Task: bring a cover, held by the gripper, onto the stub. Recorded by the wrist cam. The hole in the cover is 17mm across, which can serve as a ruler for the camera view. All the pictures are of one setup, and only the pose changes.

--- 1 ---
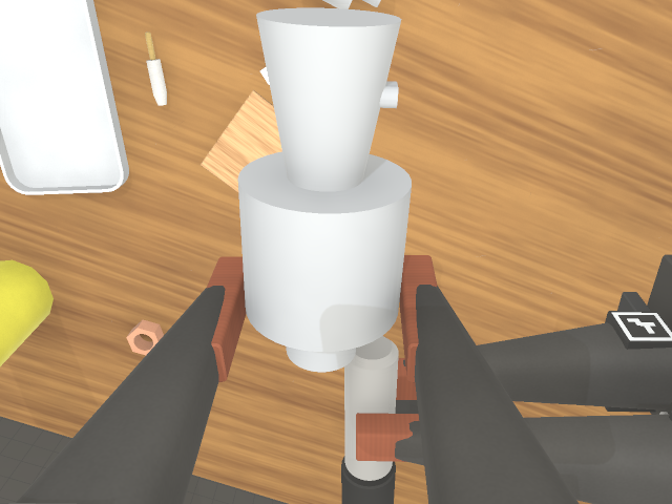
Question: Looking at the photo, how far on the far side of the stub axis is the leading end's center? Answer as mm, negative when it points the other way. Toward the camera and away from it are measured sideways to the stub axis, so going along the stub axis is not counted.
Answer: -2
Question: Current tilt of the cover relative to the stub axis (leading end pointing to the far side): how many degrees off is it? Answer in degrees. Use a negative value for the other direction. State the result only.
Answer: -1
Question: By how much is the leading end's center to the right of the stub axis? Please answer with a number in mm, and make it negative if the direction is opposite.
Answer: -15
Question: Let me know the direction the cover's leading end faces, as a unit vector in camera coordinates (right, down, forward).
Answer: [-0.03, 0.87, 0.50]
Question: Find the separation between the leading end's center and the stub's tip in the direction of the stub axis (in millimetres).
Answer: 1 mm

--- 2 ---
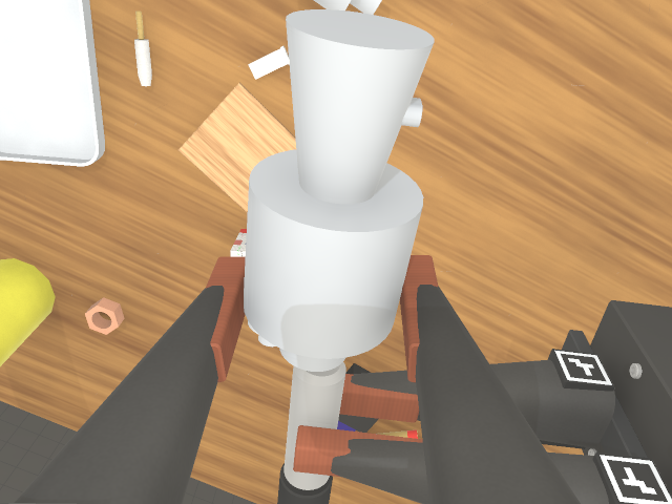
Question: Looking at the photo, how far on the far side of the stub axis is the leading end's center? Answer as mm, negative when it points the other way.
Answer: -1
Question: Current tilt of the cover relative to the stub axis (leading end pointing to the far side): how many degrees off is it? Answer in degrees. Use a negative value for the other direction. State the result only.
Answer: 3
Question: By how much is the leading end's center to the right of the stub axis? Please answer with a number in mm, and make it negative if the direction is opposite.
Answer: -3
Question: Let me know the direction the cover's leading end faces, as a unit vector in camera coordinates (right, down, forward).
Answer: [-0.13, 0.82, 0.56]
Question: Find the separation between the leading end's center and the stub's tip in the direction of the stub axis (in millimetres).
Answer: 7 mm

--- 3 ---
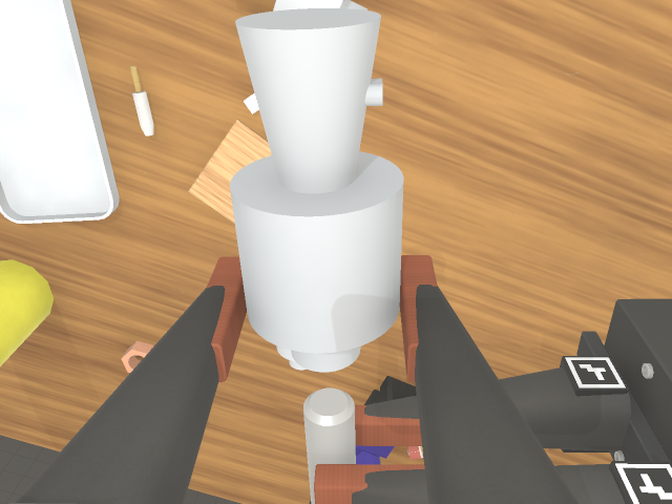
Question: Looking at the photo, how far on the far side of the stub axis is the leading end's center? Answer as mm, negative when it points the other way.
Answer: 0
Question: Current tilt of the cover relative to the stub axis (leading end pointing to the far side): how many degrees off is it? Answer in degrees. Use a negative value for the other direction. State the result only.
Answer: 0
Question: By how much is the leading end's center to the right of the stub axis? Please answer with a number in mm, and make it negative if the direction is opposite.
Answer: 0
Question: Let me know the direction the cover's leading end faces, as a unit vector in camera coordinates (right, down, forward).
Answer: [0.03, 0.86, 0.51]
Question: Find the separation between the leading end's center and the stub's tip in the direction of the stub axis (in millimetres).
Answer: 21 mm

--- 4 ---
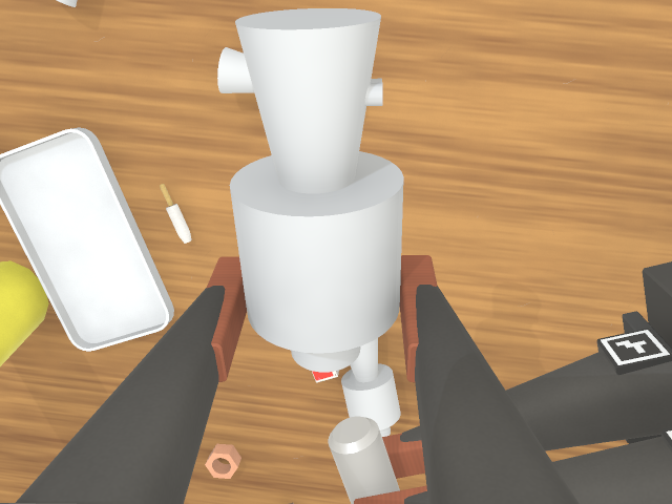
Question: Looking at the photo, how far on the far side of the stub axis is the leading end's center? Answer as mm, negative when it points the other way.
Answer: 3
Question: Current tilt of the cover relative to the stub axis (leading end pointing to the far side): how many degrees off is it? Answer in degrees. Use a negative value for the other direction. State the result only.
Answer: 12
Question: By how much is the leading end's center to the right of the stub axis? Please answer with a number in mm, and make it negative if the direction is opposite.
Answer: 1
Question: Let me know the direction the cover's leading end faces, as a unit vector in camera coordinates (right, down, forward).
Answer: [0.03, 0.86, 0.51]
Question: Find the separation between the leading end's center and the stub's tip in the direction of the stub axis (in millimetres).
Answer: 27 mm

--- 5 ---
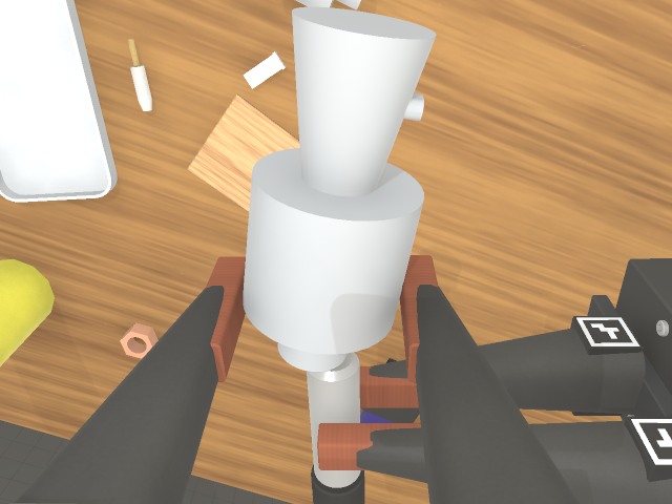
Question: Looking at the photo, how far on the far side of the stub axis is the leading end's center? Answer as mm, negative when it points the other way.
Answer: -1
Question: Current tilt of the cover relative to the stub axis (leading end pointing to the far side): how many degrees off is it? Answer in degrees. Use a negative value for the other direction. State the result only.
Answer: 1
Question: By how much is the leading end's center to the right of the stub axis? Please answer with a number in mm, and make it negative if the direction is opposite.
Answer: -6
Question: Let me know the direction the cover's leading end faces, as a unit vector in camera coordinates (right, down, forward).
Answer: [-0.14, 0.85, 0.51]
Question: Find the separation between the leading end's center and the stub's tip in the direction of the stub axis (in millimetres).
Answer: 5 mm

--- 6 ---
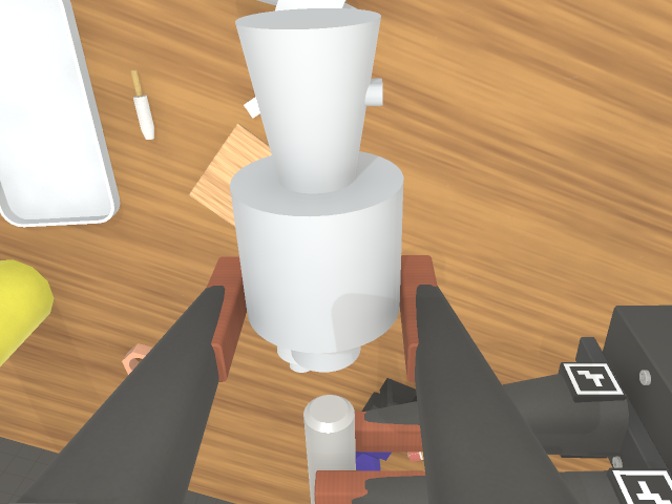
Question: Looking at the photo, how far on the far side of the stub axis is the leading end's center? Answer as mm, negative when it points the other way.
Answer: 0
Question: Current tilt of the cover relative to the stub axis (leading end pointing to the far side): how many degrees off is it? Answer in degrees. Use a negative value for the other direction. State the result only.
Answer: 0
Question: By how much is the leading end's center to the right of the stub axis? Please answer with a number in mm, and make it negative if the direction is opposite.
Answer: 0
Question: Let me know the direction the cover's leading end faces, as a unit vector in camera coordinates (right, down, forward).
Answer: [0.03, 0.86, 0.51]
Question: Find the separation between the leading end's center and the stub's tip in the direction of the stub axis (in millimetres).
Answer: 24 mm

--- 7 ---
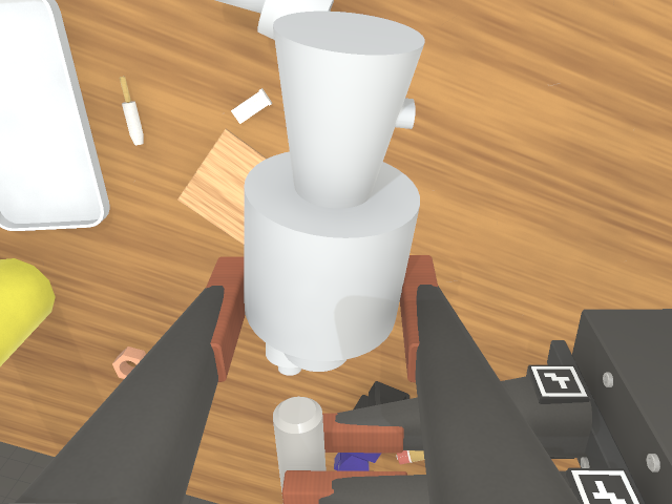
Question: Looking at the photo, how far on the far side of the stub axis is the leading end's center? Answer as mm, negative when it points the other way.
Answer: -2
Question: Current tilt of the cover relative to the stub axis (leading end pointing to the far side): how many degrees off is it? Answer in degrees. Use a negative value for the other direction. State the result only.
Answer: 7
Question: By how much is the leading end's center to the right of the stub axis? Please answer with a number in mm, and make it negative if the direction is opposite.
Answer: 7
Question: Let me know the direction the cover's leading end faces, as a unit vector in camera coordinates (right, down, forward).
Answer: [-0.09, 0.80, 0.59]
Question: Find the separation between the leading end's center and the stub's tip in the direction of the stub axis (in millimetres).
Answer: 26 mm
